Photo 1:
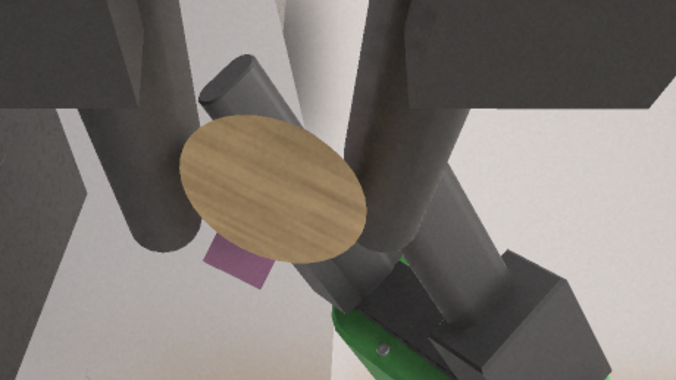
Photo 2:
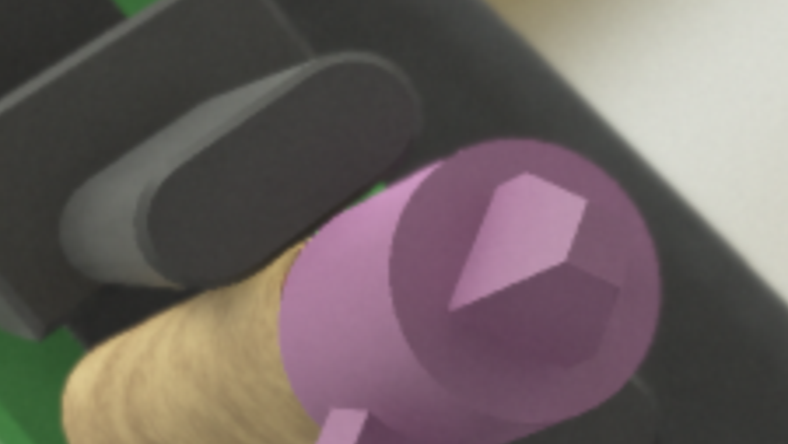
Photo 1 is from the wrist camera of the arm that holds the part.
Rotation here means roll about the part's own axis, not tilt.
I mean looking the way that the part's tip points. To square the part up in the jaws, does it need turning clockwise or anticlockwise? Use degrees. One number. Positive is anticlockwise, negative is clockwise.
26
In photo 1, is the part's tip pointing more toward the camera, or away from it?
away
